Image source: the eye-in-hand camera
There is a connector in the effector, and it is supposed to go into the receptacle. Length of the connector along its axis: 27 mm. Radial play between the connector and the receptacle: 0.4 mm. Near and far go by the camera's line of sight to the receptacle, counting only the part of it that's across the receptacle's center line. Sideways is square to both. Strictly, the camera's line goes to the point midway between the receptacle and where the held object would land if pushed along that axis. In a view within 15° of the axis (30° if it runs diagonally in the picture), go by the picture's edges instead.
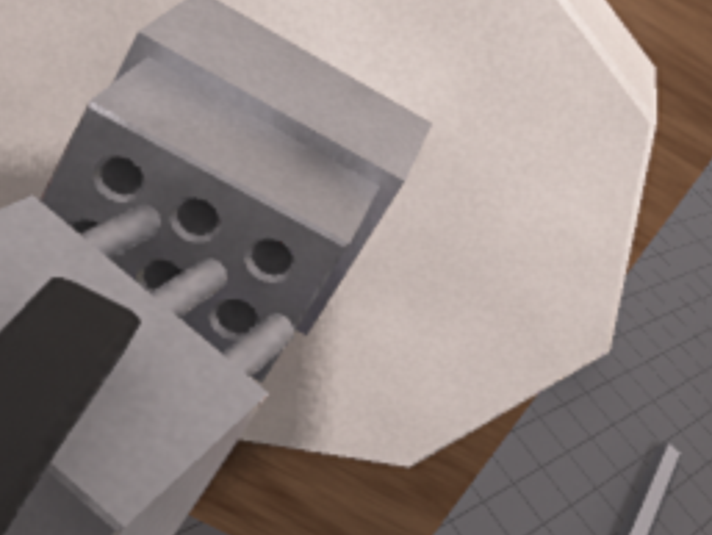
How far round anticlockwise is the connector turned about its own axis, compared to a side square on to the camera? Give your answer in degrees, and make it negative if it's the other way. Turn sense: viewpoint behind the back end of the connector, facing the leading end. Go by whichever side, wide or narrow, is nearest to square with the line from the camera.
20

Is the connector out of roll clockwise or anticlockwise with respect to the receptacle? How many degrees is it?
Clockwise, 1°

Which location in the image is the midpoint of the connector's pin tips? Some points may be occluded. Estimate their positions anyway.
(192, 305)

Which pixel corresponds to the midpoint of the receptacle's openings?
(178, 250)

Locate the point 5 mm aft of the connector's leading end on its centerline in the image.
(155, 331)

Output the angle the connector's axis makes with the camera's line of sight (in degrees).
45°

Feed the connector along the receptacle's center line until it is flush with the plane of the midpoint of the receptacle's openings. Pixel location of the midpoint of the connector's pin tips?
(216, 273)

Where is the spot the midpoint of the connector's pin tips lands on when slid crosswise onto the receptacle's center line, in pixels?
(152, 282)
